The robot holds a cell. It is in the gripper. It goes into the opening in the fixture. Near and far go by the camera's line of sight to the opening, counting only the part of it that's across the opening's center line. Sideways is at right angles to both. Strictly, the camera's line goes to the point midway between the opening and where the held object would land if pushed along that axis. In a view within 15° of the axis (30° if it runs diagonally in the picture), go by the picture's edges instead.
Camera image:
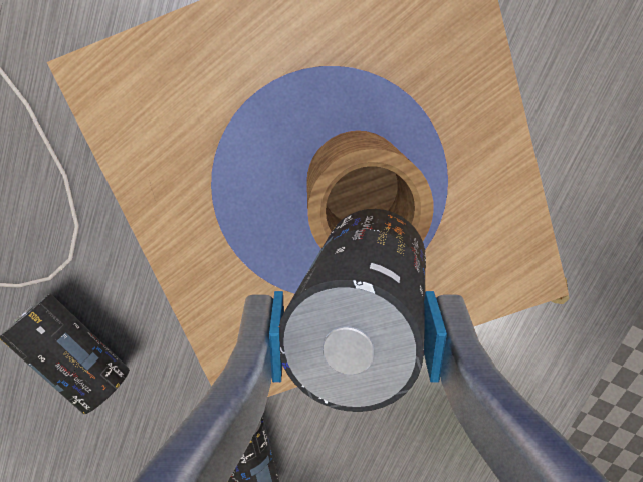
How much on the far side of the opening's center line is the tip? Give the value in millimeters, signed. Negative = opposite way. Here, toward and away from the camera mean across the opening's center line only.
6.2

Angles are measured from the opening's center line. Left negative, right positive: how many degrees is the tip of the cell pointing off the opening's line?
12°

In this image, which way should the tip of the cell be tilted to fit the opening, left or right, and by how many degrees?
Left, 12 degrees

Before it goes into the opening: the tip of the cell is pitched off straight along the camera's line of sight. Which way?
Away from the lens

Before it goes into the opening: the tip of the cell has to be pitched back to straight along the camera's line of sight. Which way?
Toward the lens
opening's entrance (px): [370, 211]
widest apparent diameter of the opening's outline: 91 px
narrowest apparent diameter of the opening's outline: 86 px
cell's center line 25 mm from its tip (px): [366, 286]
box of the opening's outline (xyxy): [325, 167, 415, 254]
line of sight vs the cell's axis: 21°
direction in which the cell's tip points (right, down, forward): [0.19, -0.31, 0.93]
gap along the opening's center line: 28.3 mm
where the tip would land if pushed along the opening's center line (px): [365, 231]
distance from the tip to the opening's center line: 7.8 mm
